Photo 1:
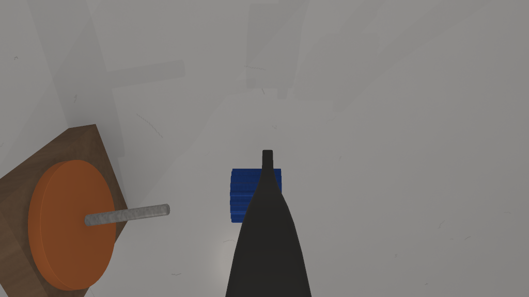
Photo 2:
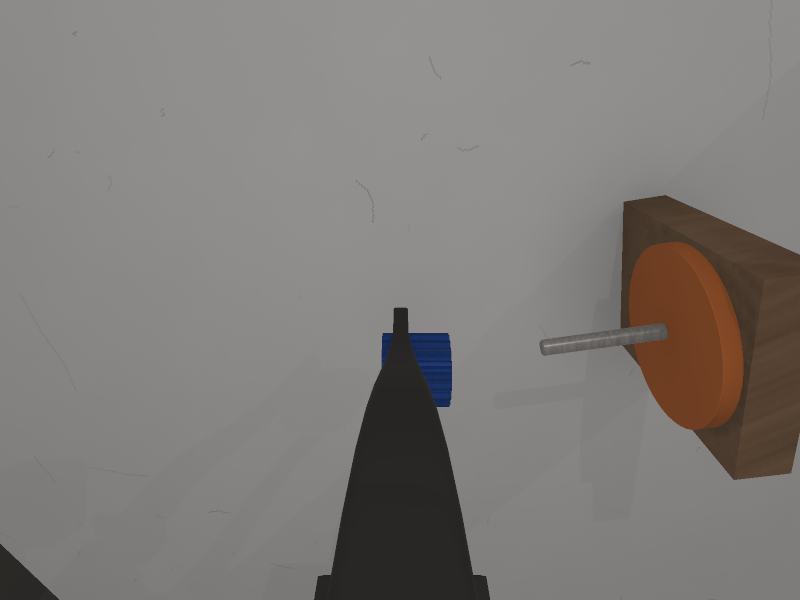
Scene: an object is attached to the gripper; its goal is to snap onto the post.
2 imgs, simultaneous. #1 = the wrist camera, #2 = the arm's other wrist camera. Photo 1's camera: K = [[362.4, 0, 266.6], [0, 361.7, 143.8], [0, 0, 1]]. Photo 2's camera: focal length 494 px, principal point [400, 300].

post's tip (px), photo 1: [168, 209]
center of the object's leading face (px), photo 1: [232, 195]
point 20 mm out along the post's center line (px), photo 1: [210, 203]
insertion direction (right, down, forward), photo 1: [-0.99, 0.15, 0.06]
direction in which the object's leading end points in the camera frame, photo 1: [-1.00, 0.00, 0.00]
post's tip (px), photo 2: [541, 347]
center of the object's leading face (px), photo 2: [448, 369]
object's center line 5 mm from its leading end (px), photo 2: [433, 369]
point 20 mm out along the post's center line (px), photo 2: [479, 356]
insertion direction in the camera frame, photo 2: [0.99, -0.14, -0.07]
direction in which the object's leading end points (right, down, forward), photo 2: [1.00, 0.00, 0.00]
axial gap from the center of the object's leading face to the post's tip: 30.8 mm
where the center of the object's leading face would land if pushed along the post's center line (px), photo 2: [542, 357]
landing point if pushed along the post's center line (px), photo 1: [166, 204]
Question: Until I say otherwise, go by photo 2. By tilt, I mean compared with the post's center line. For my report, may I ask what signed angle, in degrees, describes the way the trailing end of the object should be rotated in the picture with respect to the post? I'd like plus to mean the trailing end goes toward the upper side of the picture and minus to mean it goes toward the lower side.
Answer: -8°
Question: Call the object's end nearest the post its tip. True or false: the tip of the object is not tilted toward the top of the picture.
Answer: True
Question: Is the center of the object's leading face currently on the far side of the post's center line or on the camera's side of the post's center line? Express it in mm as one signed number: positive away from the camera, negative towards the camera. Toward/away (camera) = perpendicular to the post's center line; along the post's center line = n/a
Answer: 1.0
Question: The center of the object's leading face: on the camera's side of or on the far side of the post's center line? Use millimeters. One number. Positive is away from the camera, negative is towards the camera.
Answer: 1.0
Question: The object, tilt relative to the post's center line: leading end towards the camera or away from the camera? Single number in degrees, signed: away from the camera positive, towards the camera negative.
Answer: 5
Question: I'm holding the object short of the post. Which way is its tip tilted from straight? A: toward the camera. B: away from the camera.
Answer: B
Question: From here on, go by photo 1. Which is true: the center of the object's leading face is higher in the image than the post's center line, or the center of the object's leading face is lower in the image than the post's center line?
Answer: higher
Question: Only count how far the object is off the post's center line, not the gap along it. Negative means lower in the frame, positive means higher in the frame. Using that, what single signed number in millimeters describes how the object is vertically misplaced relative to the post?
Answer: +2.2 mm
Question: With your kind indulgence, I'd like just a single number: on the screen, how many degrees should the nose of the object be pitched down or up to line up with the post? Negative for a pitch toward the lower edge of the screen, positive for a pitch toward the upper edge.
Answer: -8°
